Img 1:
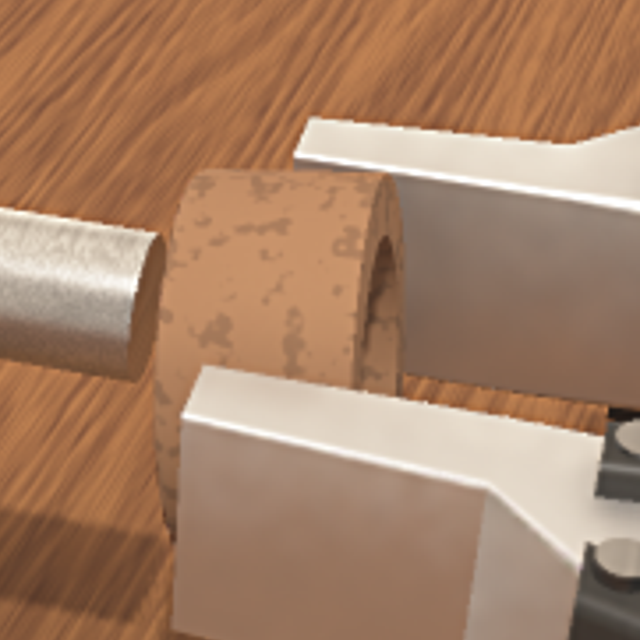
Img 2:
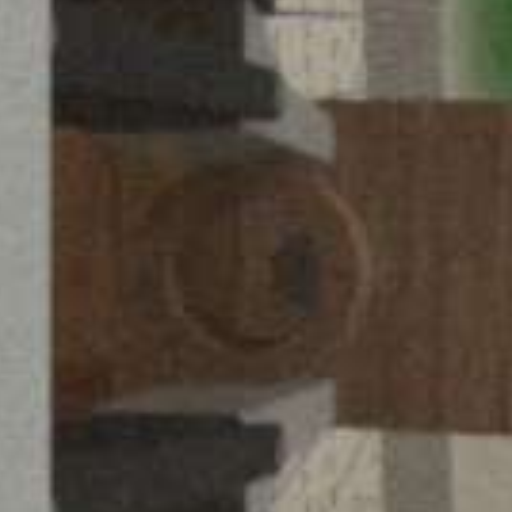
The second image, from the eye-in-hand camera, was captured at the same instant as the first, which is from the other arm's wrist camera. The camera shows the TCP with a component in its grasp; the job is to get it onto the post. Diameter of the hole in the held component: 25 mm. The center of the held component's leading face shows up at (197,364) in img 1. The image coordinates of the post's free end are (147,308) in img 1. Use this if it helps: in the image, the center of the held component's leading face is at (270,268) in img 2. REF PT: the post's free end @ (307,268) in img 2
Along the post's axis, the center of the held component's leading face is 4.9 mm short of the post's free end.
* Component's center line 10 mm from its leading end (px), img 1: (304,368)
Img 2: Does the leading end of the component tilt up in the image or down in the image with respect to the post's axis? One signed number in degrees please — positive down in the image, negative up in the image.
-2.4
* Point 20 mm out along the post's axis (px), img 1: (362,345)
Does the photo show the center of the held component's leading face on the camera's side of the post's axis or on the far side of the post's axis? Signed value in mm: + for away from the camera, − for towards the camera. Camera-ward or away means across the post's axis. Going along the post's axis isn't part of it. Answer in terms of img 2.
5.3
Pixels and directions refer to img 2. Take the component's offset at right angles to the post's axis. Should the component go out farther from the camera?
No
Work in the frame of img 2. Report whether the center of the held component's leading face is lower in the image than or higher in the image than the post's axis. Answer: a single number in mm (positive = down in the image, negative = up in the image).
0.1
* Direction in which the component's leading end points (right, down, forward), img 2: [0.03, -0.03, 1.00]
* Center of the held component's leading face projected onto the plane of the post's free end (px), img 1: (145,355)
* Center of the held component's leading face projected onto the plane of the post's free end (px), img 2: (279,268)
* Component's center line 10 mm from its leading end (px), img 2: (255,271)
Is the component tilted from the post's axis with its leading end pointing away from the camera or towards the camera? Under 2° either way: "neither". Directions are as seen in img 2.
Away
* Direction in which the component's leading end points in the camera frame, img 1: [-0.96, -0.05, 0.27]
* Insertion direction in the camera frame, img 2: [0.16, 0.01, 0.99]
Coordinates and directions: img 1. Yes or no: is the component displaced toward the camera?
No
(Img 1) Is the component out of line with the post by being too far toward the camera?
No
